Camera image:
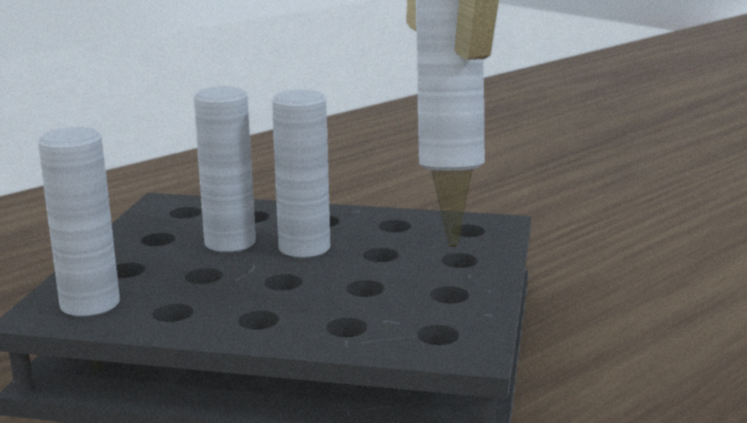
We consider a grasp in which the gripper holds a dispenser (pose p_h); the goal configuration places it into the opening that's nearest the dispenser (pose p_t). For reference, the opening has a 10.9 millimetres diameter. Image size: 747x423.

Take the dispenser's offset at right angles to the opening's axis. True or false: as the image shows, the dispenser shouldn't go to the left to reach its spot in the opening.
False

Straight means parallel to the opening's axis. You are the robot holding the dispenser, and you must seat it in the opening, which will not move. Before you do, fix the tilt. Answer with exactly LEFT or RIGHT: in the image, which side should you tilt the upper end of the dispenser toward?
RIGHT

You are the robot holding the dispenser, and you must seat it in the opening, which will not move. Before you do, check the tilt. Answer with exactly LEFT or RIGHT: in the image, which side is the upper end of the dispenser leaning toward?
LEFT

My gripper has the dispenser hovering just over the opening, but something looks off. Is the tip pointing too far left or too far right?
Too far right.

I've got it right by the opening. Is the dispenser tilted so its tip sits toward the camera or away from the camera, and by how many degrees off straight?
Tip toward the camera, 10°
